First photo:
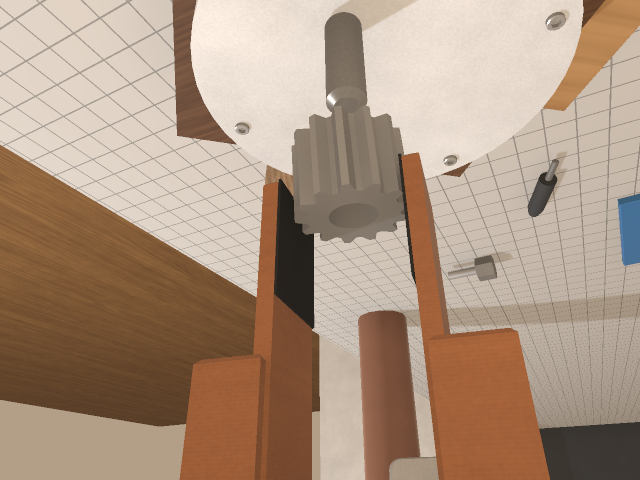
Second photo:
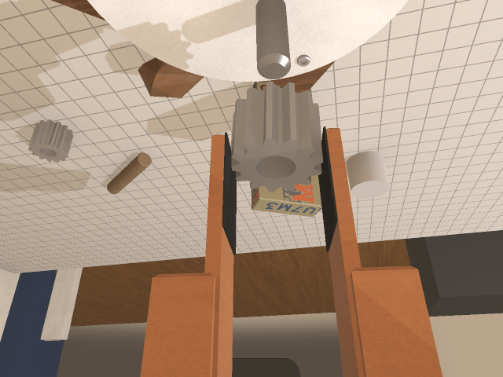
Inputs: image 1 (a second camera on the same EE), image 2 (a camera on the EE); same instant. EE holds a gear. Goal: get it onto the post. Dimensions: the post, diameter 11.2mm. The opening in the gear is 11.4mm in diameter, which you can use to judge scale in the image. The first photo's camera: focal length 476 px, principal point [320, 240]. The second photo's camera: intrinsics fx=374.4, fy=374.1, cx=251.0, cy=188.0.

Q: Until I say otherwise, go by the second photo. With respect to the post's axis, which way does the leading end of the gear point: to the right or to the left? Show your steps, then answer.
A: Leading end at [275, 113]
20 mm back along its center line: [276, 165]
If it were straight, that would be at [278, 167]
The difference has a component of 2.6 px to the left
At about 3.47 px/mm, that's 2.6 / 3.47 = 0.7 mm
Its back end leans asin(0.7 / 20) = 2° that way, so its leading end points to the right
So: right
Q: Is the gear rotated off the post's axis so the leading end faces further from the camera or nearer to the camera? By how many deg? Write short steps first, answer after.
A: Leading end at [275, 113]
20 mm back along its center line: [276, 165]
If it were straight, that would be at [278, 167]
The difference has a component of 1.9 px nearer to the camera
At about 1.85 px/mm, that's 1.9 / 1.85 = 1.0 mm
Its back end leans asin(1.0 / 20) = 3° that way, so its leading end points further from the camera
So: further, 3 deg
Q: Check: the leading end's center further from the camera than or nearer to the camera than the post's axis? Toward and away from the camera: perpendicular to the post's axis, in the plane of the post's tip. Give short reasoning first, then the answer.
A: The second photo: leading end at [275, 113], post at [274, 71]
The first photo: leading end at [345, 143], post at [346, 107]
Let g be the gap along the axis, d the offset away from the second photo's camera, and s the offset to the right in the second photo
s ≈ -0.1 mm
In the second photo it looks 12.8 mm out along the axis: 0.69 g + 0.72 d = 12.8
In the first photo it looks 8.5 mm out along the axis: 0.71 g - 0.68 d + 0.17 s = 8.5
Solving: g = 15.1 mm, d = 3.3 mm
So: further
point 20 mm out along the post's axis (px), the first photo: [349, 167]
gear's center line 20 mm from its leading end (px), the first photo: [353, 213]
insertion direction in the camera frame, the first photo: [-0.01, -0.87, 0.48]
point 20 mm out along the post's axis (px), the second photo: [276, 119]
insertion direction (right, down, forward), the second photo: [-0.01, -0.87, 0.48]
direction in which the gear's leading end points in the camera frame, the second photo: [0.03, -0.85, 0.52]
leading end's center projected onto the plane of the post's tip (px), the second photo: [274, 78]
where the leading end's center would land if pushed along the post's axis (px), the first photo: [343, 98]
